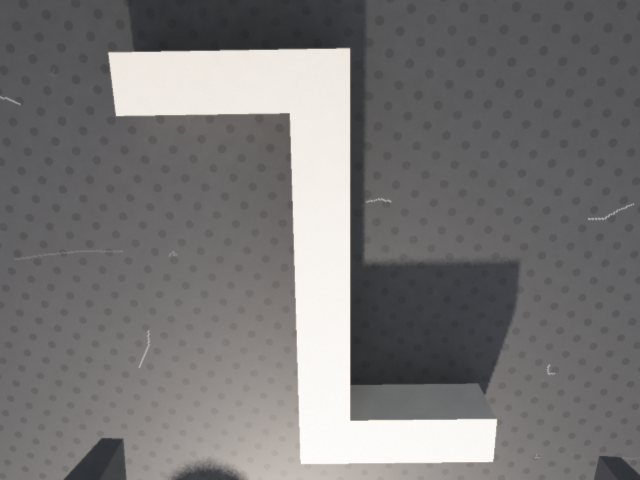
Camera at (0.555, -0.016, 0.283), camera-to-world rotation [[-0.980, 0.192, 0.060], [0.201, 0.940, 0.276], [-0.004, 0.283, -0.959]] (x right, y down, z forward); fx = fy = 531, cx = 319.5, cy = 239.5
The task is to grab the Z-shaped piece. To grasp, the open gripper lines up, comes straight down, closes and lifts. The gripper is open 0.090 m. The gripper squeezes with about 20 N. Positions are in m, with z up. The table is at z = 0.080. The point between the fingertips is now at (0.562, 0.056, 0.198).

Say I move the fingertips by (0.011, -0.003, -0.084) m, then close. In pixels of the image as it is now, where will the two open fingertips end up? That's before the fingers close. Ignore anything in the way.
(179, 292) and (441, 302)

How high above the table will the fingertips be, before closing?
0.034 m

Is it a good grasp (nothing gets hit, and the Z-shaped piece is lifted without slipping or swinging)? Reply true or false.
false

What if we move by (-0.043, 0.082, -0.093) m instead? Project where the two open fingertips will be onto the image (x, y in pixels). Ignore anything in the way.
(374, 455) and (599, 463)
